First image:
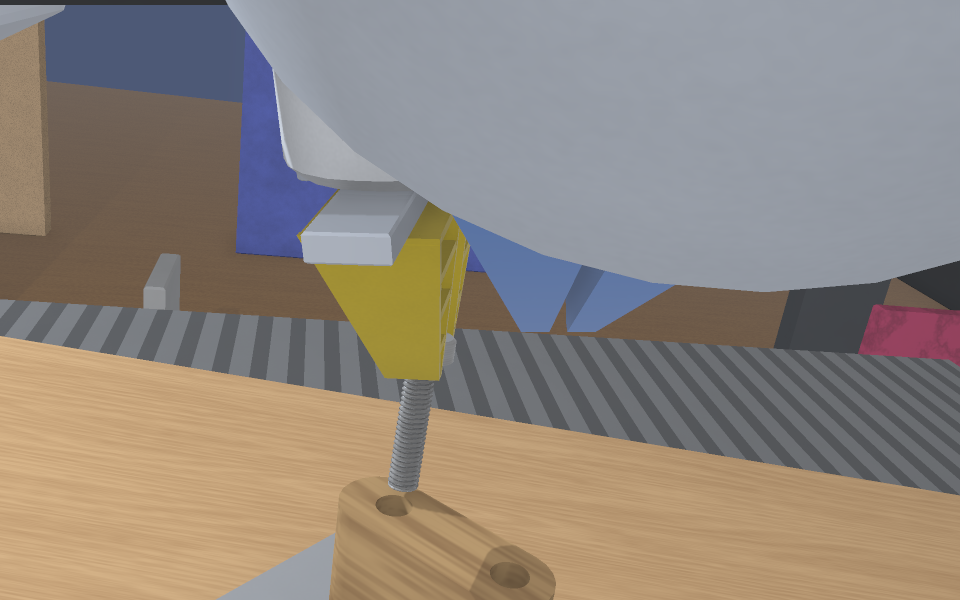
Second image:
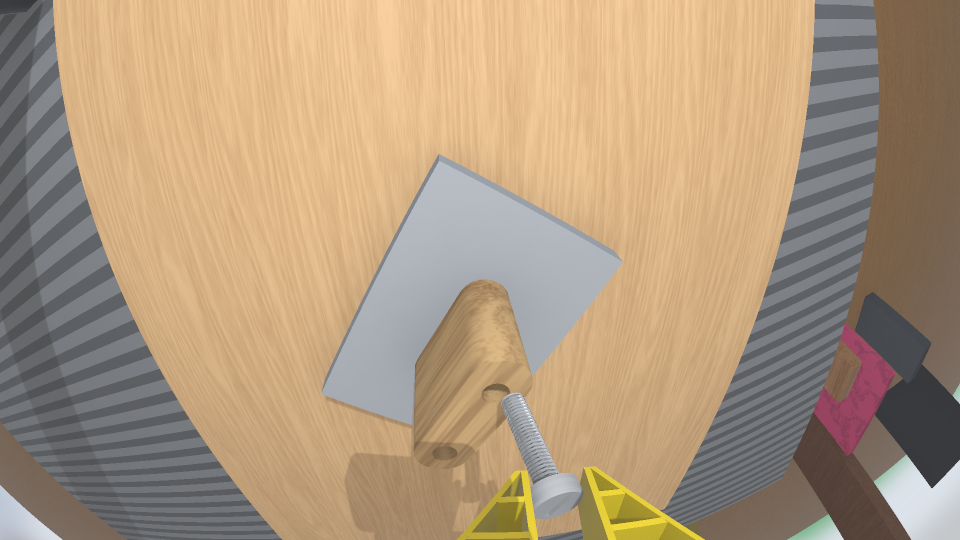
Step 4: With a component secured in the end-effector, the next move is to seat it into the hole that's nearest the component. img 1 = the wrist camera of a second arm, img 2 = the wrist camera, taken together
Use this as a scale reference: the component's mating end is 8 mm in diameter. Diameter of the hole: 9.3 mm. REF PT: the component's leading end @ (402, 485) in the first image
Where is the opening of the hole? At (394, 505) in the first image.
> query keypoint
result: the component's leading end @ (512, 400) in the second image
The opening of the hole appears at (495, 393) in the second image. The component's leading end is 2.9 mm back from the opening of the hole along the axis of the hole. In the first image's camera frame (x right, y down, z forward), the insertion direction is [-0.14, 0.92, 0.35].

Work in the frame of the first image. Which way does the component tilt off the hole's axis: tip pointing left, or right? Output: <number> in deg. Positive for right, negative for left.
-2

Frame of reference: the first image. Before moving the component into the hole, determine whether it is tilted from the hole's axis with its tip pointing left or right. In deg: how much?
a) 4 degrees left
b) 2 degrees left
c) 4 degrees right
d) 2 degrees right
b

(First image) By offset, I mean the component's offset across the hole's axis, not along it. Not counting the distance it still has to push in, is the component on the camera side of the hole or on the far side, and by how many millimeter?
On the far side, 4.9 mm.

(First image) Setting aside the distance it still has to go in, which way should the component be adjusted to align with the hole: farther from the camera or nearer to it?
Nearer

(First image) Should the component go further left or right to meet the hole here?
left

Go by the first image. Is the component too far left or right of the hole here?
right

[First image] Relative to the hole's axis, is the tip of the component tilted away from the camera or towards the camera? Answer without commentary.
Towards

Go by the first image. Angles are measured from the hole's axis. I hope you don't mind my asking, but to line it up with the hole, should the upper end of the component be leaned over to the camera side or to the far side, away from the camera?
Camera side
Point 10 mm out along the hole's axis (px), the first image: (398, 471)
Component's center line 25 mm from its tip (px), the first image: (417, 393)
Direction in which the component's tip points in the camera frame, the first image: [-0.16, 0.96, 0.22]
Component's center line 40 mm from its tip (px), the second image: (557, 505)
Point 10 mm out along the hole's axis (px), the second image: (500, 416)
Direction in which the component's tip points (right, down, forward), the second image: [-0.25, -0.48, 0.84]
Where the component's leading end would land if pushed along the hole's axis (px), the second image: (510, 394)
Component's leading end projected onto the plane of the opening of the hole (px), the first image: (401, 495)

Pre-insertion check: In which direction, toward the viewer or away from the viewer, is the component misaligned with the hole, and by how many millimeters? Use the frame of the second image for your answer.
Away from the viewer, 1.7 mm

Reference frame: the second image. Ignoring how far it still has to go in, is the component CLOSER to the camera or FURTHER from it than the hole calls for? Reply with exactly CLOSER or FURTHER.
FURTHER

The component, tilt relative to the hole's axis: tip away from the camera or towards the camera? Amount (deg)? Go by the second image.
Towards, 2 degrees
